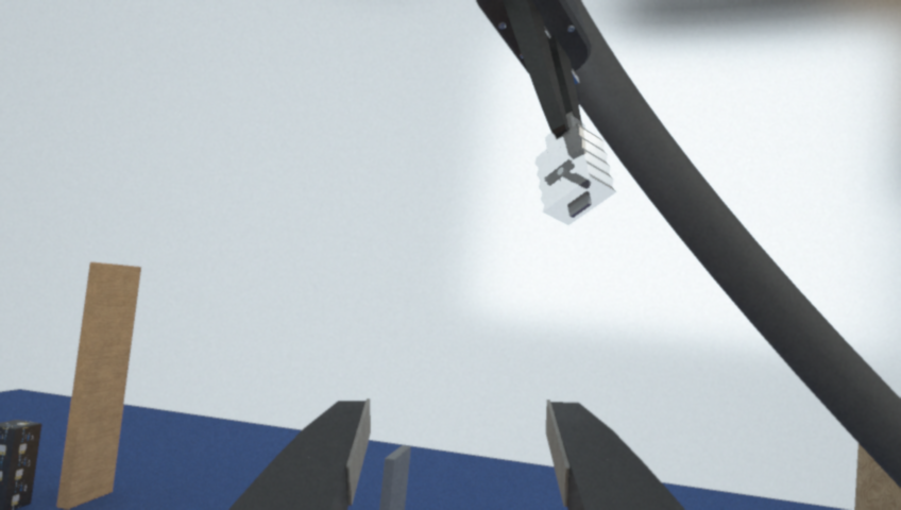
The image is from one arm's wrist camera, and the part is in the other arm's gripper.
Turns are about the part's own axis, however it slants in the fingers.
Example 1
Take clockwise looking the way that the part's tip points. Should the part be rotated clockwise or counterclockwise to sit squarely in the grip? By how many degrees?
Counterclockwise, 19°
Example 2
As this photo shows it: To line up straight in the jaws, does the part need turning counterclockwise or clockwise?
Clockwise
